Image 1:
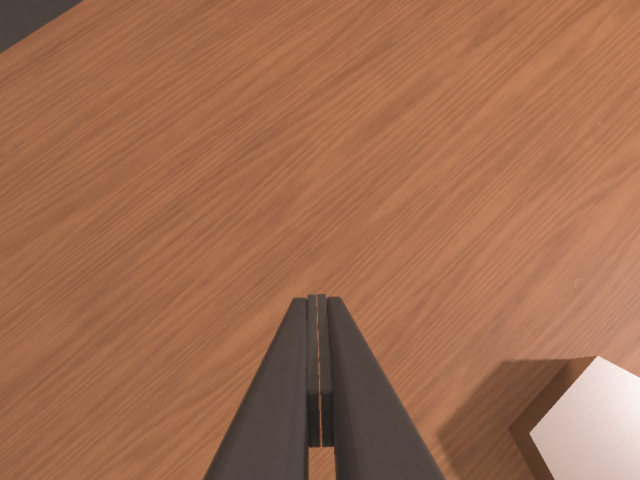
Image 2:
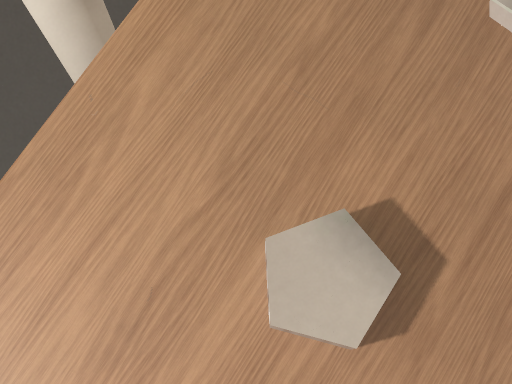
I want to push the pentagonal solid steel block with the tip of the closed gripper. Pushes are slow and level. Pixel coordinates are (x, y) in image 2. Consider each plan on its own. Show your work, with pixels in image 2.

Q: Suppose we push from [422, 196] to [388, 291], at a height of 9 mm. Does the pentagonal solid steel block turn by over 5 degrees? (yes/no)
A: Center of mass: [325, 280]
Looking along the push, its line passes 30 mm left of the center of mass.
Pushing on the left turns it clockwise.
Answer: yes

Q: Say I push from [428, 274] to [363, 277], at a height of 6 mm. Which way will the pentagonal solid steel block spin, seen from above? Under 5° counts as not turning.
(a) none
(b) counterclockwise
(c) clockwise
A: Center of mass: [325, 280]
Looking along the push, its line passes 1 mm right of the center of mass.
That leaves almost no lever to turn it.
Answer: a

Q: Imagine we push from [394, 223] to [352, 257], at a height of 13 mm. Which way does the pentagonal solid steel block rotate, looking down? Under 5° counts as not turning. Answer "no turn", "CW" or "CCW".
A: Center of mass: [325, 280]
The line of the push goes through the center of mass.
That leaves almost no lever to turn it.
Answer: no turn

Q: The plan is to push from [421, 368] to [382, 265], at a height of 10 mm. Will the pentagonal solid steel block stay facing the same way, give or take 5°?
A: Center of mass: [325, 280]
Looking along the push, its line passes 29 mm right of the center of mass.
Pushing on the right turns it counterclockwise.
Answer: No
